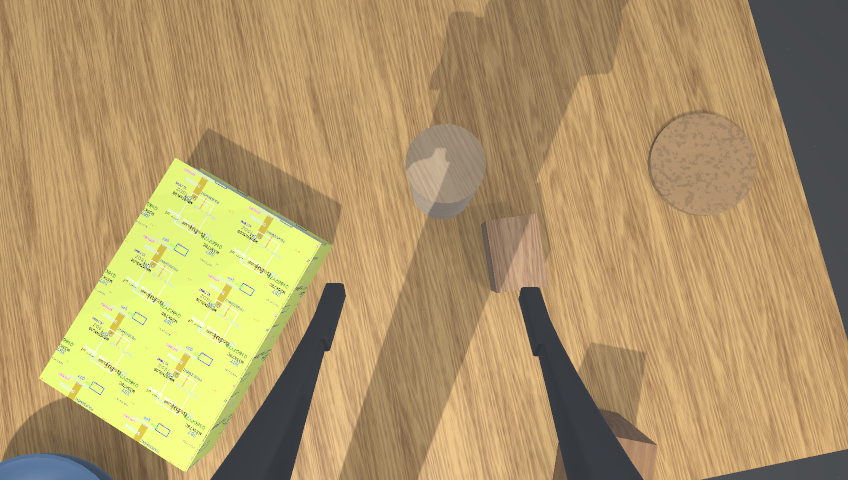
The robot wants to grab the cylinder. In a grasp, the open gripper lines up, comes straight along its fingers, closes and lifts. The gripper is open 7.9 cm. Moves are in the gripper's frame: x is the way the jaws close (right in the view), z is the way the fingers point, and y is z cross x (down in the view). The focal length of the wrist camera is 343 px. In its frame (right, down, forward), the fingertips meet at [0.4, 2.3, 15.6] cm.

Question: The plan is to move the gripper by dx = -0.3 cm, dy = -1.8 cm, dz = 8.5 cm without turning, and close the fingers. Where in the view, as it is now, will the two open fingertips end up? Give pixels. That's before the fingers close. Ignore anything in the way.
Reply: [365, 172] and [492, 173]

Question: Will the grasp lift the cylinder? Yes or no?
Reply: No

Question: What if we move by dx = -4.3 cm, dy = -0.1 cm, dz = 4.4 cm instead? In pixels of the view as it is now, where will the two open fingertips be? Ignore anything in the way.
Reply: [285, 230] and [426, 232]

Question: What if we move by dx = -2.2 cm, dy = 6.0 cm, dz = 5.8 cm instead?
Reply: [344, 291] and [457, 293]

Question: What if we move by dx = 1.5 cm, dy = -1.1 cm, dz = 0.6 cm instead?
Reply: [378, 262] and [555, 265]

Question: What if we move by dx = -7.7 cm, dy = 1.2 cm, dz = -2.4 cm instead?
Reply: [157, 347] and [341, 352]
